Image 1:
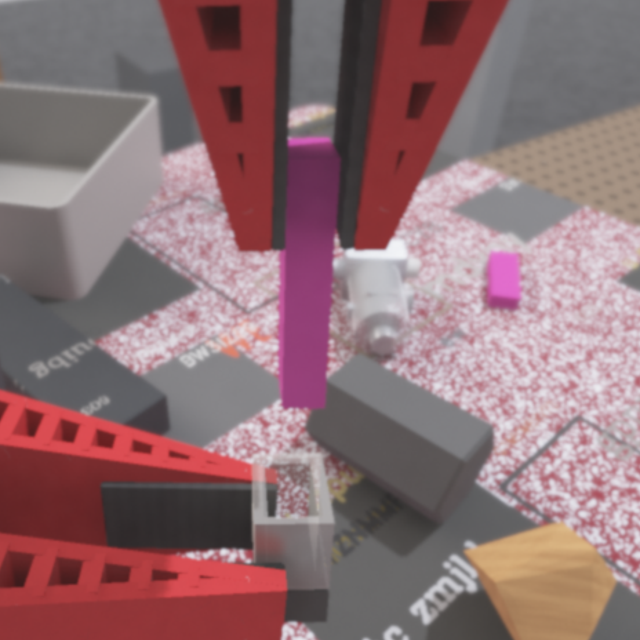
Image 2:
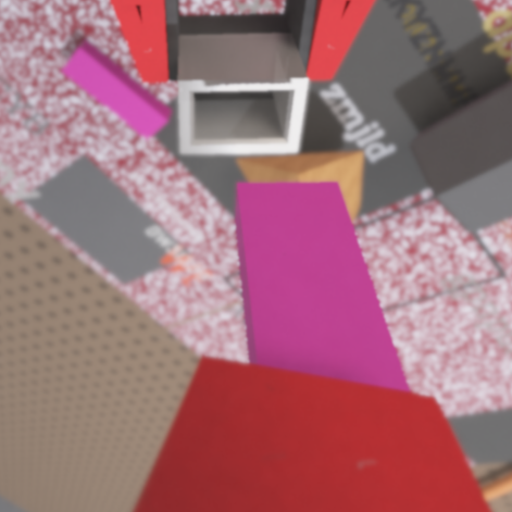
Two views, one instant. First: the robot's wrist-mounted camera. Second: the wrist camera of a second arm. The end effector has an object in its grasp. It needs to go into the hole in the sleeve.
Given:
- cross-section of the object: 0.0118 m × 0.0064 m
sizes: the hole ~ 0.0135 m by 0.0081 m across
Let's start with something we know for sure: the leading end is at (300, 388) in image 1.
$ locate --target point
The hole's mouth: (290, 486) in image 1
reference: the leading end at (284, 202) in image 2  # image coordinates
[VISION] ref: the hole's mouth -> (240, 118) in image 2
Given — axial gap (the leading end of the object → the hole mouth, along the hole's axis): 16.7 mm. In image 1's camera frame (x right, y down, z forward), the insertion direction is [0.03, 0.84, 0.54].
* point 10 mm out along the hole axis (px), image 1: (291, 437)
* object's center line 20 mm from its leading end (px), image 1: (304, 268)
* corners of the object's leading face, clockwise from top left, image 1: (277, 369), (316, 368), (324, 408), (282, 409)
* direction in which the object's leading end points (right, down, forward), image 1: [0.02, 0.84, 0.54]
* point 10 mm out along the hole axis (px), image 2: (246, 160)
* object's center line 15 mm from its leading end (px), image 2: (305, 303)
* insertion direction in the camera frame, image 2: [0.01, -0.65, 0.76]
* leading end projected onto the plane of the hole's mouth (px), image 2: (268, 126)
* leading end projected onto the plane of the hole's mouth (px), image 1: (297, 470)
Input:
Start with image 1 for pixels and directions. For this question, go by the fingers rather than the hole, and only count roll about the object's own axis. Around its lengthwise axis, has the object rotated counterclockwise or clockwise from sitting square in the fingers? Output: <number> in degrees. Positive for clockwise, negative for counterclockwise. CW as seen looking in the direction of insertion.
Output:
-1
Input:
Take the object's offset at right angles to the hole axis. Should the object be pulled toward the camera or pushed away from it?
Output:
pulled
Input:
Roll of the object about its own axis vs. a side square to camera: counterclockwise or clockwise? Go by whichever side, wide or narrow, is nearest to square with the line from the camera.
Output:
counterclockwise
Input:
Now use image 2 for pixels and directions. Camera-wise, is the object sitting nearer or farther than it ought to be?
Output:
farther
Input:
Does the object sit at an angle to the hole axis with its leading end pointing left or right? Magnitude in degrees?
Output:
0°
